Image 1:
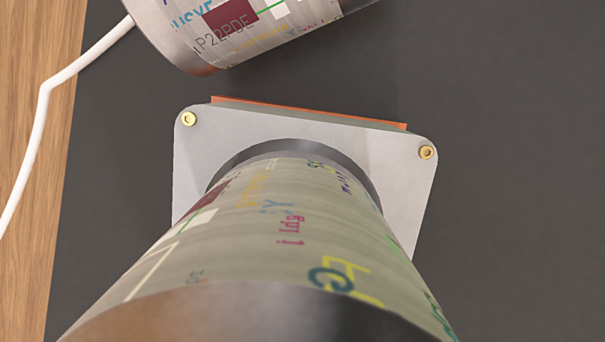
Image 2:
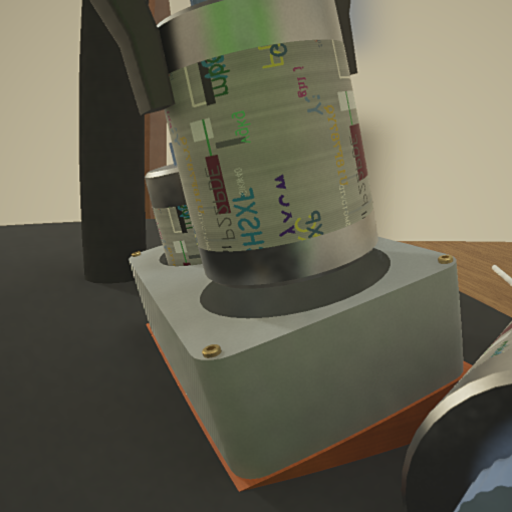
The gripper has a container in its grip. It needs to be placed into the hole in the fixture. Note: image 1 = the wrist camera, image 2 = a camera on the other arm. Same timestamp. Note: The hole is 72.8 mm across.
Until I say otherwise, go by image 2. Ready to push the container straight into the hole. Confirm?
Yes. It's lined up and straight, so guide it straight in.

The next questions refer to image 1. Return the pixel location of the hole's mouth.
(291, 229)

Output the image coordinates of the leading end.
(290, 235)

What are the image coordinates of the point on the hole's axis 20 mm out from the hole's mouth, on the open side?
(288, 257)

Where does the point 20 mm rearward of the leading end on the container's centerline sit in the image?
(286, 267)

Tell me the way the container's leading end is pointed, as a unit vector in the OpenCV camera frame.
[0.01, -0.26, 0.97]

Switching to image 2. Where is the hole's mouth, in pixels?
(293, 275)

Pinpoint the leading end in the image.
(291, 256)

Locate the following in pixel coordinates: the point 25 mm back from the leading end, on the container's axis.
(277, 190)

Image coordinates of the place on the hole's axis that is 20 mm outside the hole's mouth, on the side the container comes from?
(283, 224)

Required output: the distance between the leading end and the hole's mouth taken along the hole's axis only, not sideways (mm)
7.9

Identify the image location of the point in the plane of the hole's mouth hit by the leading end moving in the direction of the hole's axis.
(296, 276)

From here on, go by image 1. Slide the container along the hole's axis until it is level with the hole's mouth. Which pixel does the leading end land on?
(291, 226)
